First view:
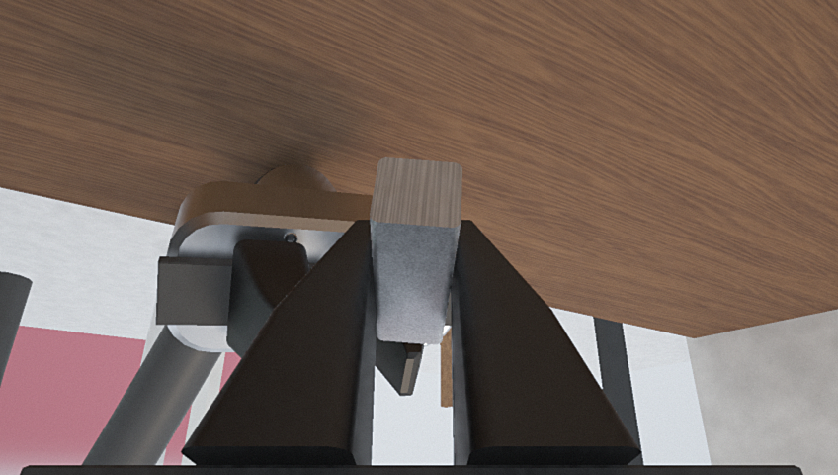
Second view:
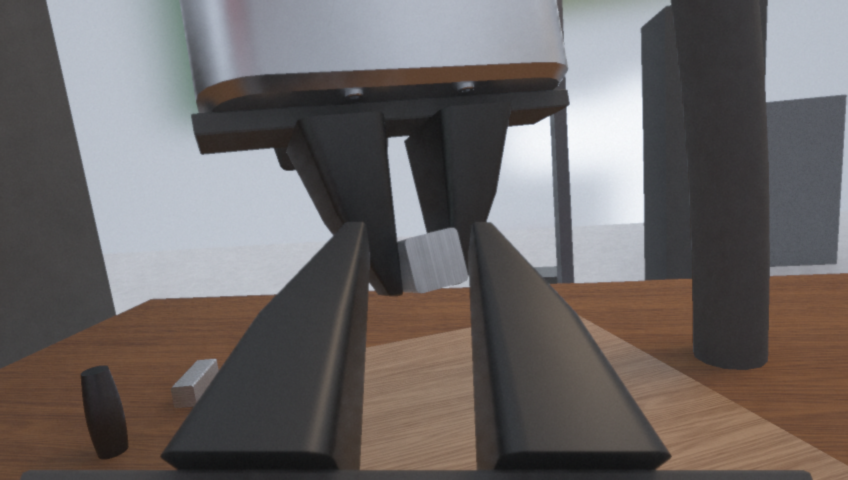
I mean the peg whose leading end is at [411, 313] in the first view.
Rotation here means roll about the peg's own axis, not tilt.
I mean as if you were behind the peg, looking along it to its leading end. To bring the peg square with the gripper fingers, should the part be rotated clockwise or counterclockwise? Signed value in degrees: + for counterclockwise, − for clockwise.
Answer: 4

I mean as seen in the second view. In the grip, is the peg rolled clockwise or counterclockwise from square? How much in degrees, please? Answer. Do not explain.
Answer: counterclockwise, 4°

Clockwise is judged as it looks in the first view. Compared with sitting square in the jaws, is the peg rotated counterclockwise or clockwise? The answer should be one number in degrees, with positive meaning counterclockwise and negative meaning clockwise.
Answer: -4

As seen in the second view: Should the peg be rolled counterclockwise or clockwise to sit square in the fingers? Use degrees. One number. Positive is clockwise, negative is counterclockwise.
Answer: 4
